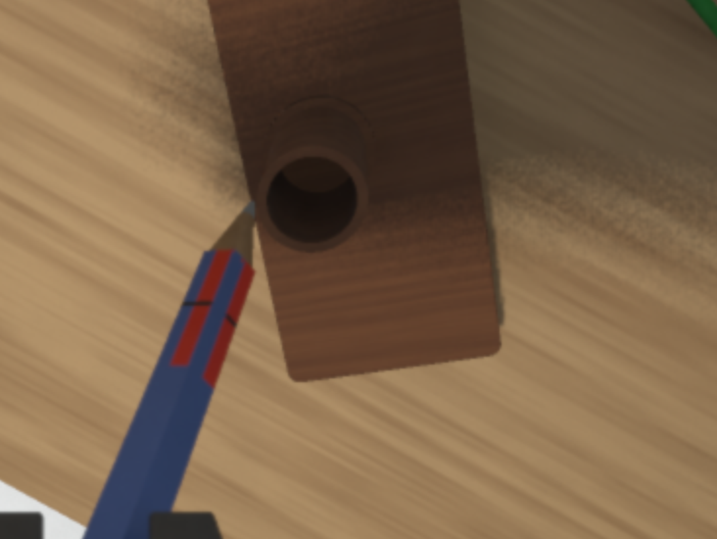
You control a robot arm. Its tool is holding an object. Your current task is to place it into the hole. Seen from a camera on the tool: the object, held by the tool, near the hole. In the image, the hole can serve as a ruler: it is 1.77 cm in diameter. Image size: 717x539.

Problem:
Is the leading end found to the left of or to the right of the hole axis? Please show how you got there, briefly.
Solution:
Leading end at (252, 203), hole at (311, 200)
Gap along the axis ≈ 13.6 mm
Pushed straight in, it lands at (258, 183)
Its miss has a component of 55.7 px left
Scale that way ≈ 5.08 px/mm
Offset = 55.7 / 5.08 = 11.0 mm
Answer: Left
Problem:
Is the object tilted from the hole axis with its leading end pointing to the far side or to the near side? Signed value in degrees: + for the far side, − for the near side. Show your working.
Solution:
Leading end at (252, 203)
50 mm back along its center line: (183, 378)
If it were straight, that would be at (219, 303)
The difference has a component of 86.8 px to the far side
At about 6.15 px/mm, that's 86.8 / 6.15 = 14.1 mm
Its back end leans asin(14.1 / 50) = 16° that way, so its leading end points to the near side
Answer: -16
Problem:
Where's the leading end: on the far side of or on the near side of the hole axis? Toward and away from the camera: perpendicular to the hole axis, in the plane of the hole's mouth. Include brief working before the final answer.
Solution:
Leading end at (252, 203), hole at (311, 200)
Gap along the axis ≈ 13.6 mm
Pushed straight in, it lands at (258, 183)
Its miss has a component of 6.1 px to the near side
Scale that way ≈ 4.94 px/mm
Offset = 6.1 / 4.94 = 1.2 mm
Answer: Near side
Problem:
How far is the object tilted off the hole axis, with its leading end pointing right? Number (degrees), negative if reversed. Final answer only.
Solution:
+3
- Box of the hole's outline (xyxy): [266, 156, 357, 243]
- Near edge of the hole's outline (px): (322, 157)
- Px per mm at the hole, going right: 5.1
